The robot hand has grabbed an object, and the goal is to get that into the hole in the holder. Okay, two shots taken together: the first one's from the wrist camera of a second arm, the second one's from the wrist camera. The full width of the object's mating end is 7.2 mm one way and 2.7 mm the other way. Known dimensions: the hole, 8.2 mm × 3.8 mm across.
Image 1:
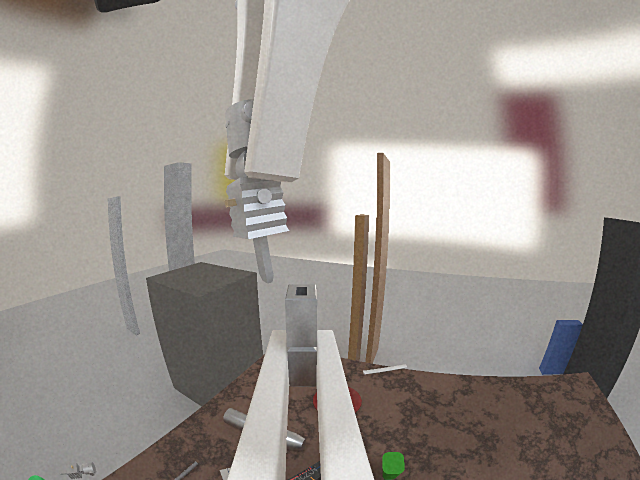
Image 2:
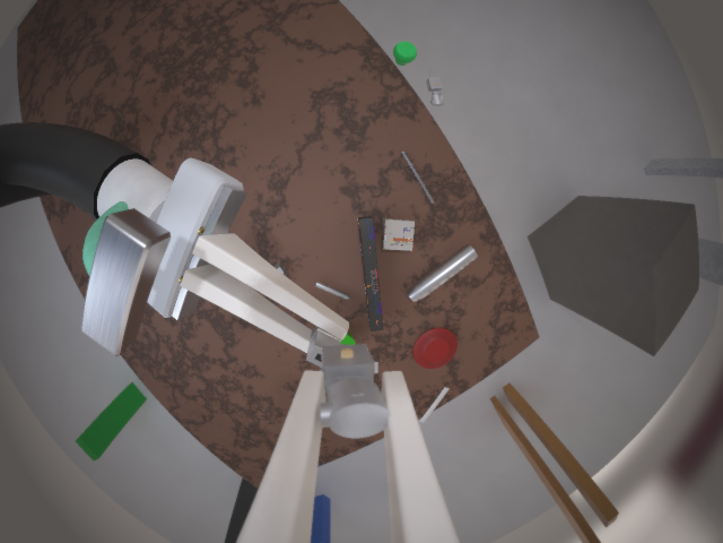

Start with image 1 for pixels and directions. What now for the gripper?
Swing the object's tail end 8° right, pivoting on its tip. Roll it 31° clockwise, as seen from its tail end. Shift the object 12 mm right and 4 mm closer to the camera. Then guide it straight in.
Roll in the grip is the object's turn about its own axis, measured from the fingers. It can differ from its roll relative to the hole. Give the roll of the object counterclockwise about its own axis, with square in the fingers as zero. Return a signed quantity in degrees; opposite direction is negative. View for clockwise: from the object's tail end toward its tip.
1
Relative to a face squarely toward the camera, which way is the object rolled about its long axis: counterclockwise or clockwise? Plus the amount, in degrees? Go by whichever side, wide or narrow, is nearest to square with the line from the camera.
19° counterclockwise
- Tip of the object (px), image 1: (267, 281)
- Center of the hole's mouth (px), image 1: (301, 290)
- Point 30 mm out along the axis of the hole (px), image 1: (301, 202)
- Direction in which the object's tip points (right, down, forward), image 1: [0.13, 0.98, 0.15]
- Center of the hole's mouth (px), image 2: (323, 359)
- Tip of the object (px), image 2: (340, 346)
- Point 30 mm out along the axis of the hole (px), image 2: (319, 396)
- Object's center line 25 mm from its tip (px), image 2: (346, 368)
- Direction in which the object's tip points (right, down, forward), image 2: [-0.16, -0.11, 0.98]
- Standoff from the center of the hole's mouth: 2 mm
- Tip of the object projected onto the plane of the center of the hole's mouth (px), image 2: (340, 343)
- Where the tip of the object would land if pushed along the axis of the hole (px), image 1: (267, 287)
